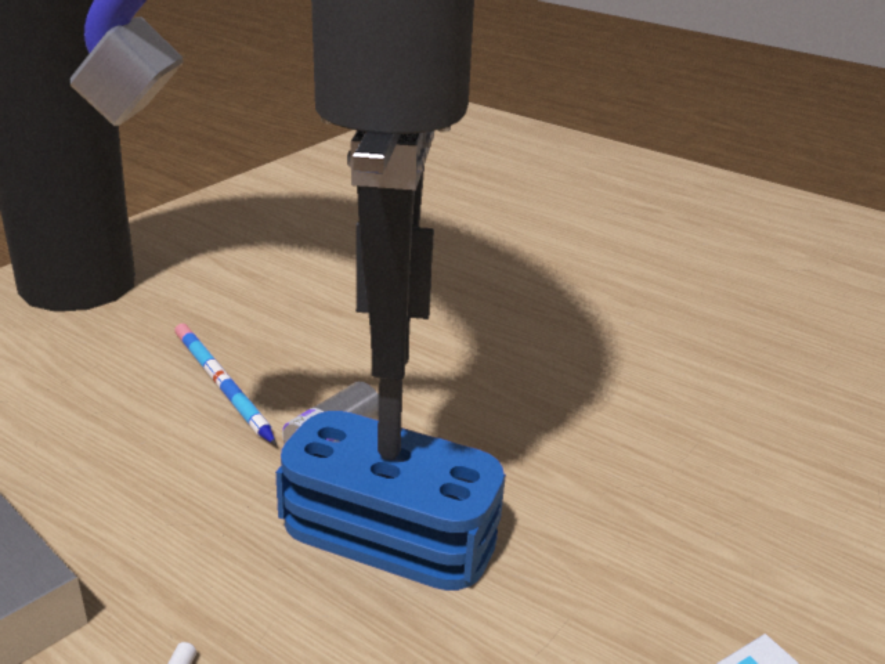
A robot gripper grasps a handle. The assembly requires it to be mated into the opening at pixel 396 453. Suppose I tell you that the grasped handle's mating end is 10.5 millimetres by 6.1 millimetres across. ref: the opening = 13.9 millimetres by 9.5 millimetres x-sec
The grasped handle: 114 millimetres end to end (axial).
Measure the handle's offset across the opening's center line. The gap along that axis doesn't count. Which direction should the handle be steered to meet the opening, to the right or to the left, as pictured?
It should be steered to the right.

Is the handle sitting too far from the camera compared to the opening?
No

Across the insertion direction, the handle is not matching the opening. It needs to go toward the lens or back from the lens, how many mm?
Back from the lens, 5.0 mm.

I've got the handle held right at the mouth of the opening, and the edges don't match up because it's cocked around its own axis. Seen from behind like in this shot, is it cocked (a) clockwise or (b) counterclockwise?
b

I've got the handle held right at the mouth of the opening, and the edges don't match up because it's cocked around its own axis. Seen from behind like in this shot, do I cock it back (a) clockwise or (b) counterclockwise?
a
